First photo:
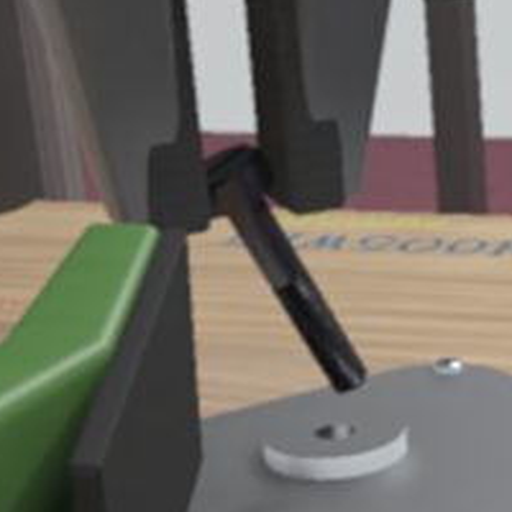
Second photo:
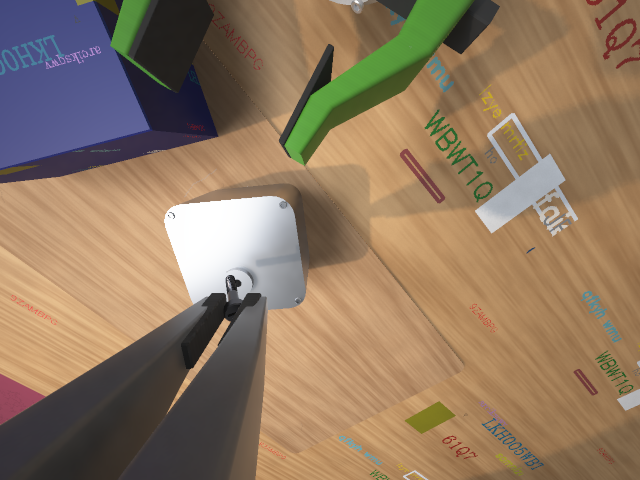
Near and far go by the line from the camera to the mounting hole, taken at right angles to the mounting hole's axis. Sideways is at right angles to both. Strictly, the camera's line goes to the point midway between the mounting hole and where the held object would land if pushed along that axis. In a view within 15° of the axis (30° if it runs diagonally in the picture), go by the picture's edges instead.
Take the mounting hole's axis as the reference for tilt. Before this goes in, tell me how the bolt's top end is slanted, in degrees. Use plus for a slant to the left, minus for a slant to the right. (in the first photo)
+23°
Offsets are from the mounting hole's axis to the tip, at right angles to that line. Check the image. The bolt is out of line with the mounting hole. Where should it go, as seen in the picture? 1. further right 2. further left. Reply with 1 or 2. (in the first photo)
2
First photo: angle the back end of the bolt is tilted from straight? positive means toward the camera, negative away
+10°
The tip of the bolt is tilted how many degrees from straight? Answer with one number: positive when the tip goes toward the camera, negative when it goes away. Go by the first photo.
-10°
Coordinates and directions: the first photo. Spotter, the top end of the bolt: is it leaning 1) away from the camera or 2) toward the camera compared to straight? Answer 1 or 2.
2
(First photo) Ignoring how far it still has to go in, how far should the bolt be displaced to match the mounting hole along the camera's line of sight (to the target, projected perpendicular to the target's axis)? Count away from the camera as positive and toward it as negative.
+8.5 mm
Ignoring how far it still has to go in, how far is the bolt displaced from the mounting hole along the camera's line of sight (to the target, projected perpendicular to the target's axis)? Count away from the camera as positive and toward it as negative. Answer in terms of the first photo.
-8.5 mm
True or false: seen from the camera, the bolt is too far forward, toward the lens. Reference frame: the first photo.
True
